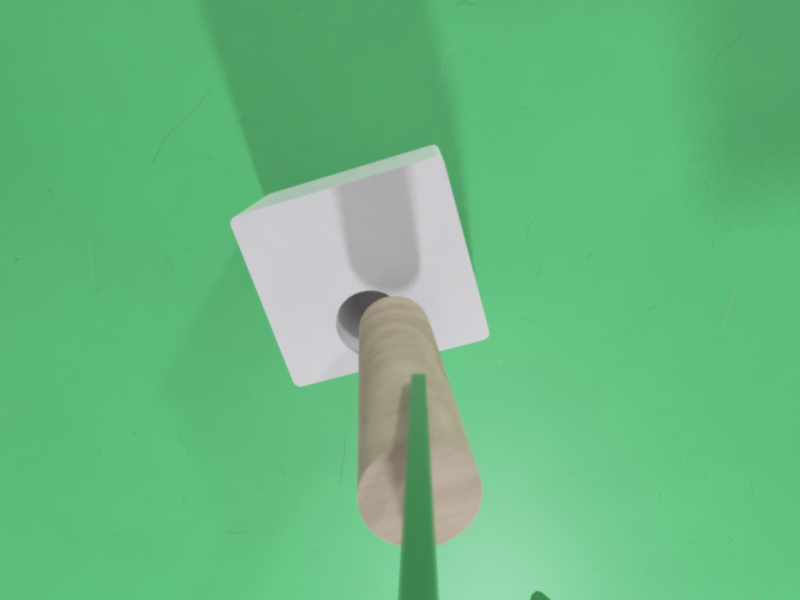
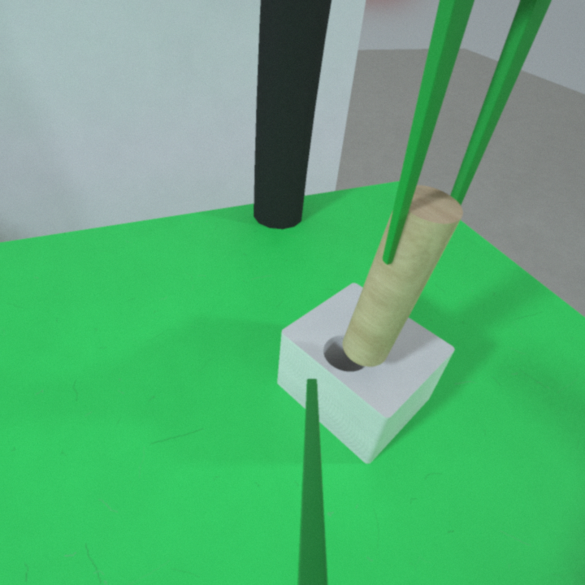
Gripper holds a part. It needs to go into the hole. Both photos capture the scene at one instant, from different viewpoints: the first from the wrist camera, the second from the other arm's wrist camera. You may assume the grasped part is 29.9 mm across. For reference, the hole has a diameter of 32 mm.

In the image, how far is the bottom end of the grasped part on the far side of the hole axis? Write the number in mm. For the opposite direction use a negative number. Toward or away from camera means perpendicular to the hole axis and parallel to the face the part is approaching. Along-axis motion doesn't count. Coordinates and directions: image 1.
-5.6
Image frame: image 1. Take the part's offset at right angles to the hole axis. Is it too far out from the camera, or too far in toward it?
Too far in toward the camera, 5.6 mm.
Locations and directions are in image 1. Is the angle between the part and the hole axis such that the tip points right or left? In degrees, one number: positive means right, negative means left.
-5
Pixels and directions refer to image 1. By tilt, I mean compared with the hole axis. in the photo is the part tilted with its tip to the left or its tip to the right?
left
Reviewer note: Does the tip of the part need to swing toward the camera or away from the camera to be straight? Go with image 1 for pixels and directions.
The tip needs to swing 2° toward the camera.
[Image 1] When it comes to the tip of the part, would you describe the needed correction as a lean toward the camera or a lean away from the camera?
Toward
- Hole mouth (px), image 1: (371, 324)
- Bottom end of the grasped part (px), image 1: (394, 329)
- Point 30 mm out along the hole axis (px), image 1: (365, 352)
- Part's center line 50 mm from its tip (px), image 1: (402, 383)
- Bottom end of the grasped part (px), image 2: (365, 347)
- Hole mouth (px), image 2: (346, 352)
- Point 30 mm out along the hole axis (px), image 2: (354, 322)
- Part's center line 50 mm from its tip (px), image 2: (389, 294)
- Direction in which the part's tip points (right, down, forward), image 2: [-0.16, 0.68, 0.71]
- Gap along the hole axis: 15.8 mm
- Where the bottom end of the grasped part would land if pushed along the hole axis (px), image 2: (360, 362)
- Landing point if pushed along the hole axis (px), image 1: (396, 316)
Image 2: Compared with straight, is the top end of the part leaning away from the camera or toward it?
Toward
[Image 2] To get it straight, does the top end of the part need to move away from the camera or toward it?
Away
